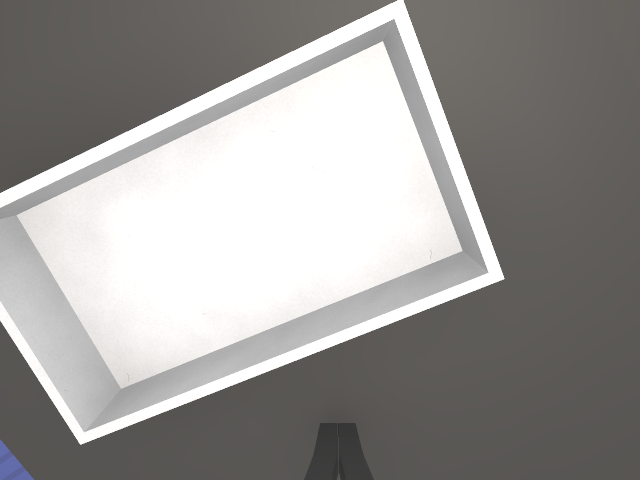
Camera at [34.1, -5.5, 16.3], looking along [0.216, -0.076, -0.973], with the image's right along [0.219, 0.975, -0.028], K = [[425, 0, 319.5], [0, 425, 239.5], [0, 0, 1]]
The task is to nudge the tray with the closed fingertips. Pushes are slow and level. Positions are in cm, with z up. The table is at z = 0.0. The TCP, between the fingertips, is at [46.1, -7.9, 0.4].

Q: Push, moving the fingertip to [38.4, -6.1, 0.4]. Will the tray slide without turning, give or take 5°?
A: No.

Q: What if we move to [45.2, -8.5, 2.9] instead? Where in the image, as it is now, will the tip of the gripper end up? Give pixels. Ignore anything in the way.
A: [318, 459]
